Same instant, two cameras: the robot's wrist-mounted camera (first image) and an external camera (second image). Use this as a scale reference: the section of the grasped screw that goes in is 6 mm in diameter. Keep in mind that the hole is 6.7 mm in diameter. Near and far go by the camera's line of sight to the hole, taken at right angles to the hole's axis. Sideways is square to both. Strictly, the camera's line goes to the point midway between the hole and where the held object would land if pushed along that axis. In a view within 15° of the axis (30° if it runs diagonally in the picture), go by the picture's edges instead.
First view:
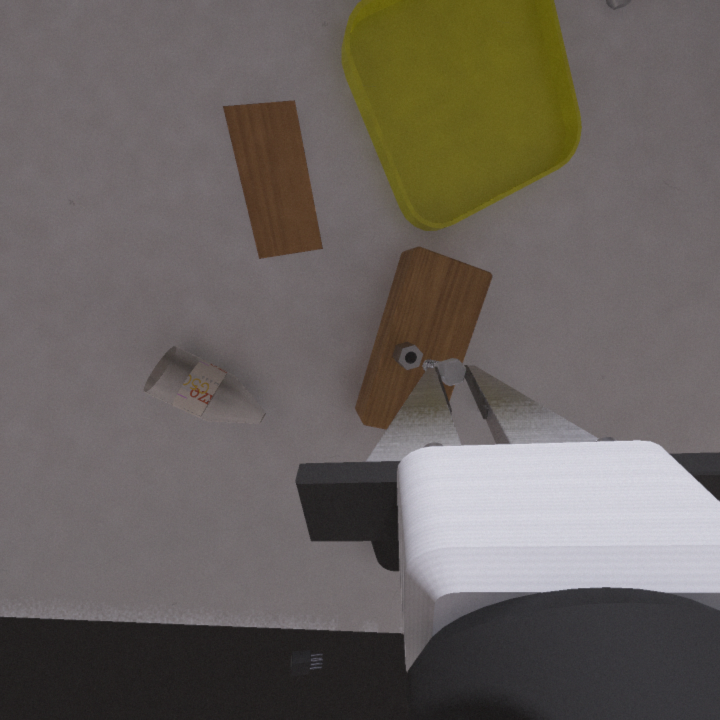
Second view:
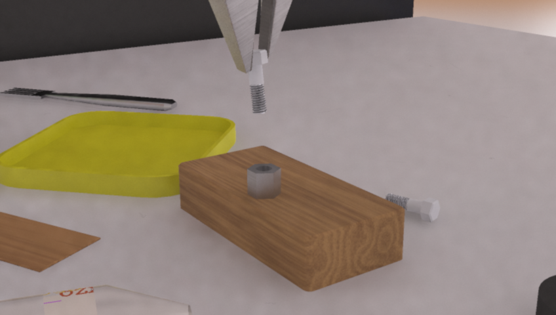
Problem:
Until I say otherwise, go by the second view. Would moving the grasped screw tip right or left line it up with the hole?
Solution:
Right
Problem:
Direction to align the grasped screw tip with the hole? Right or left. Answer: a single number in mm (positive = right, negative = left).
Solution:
1.4
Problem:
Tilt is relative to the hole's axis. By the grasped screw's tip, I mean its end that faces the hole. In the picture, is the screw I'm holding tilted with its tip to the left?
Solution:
No
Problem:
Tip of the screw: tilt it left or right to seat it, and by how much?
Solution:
Left by 5°
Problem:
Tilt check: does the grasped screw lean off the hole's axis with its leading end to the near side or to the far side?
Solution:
Near side
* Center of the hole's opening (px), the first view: (410, 357)
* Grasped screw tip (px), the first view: (428, 365)
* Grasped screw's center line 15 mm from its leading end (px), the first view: (443, 369)
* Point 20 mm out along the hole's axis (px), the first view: (426, 366)
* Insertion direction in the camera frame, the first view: [-0.21, -0.21, 0.95]
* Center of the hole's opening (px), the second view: (263, 168)
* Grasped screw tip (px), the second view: (259, 112)
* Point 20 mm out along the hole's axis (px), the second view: (263, 121)
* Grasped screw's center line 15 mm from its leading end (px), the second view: (255, 75)
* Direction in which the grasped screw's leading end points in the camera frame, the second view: [0.10, 0.97, 0.24]
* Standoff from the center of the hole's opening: 23.8 mm
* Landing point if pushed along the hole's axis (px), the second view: (260, 168)
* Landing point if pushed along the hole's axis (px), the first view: (410, 355)
